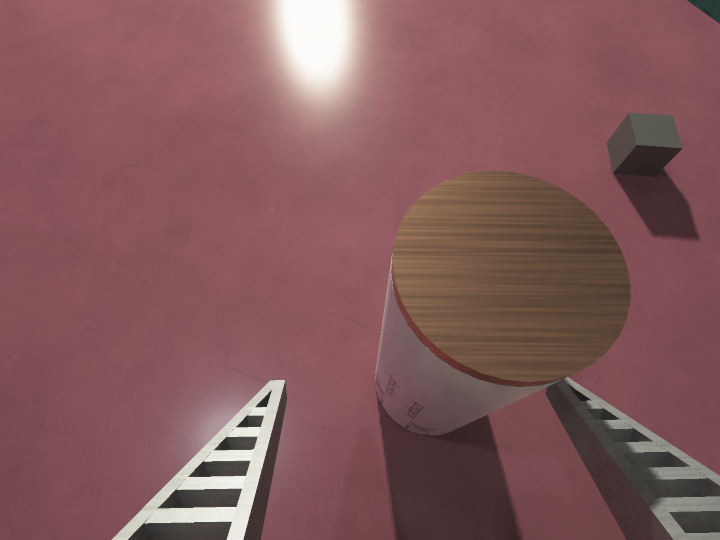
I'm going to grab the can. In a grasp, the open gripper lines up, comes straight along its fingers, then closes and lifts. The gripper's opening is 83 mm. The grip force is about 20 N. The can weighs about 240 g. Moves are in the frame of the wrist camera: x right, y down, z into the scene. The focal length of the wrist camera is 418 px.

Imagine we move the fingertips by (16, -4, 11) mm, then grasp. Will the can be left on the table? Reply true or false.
false
